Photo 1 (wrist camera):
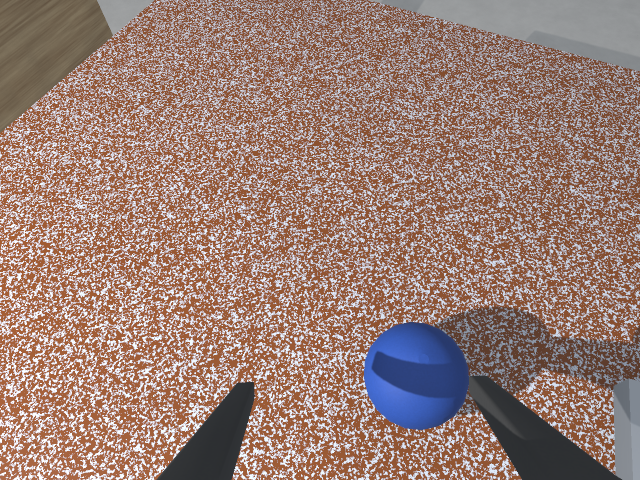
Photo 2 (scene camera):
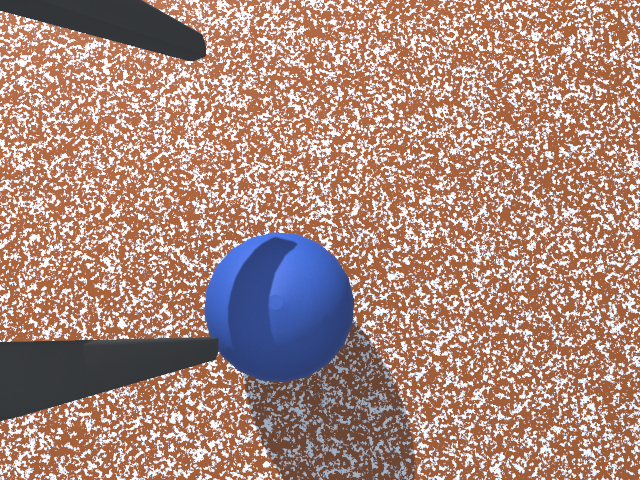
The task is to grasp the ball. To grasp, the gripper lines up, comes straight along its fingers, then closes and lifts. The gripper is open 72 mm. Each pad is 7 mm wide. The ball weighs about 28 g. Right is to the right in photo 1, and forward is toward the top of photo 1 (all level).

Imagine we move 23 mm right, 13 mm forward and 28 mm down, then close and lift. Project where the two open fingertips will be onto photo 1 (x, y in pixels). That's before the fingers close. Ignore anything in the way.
(325, 372) and (505, 367)

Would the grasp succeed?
No

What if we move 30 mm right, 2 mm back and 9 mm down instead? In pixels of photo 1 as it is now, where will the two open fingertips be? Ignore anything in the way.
(343, 401) and (550, 395)

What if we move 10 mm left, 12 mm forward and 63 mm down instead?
(254, 397) and (408, 393)

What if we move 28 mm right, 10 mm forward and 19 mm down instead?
(336, 373) and (525, 368)

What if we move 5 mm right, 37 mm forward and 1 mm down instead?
(276, 290) and (466, 284)

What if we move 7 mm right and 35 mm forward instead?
(278, 295) and (471, 289)
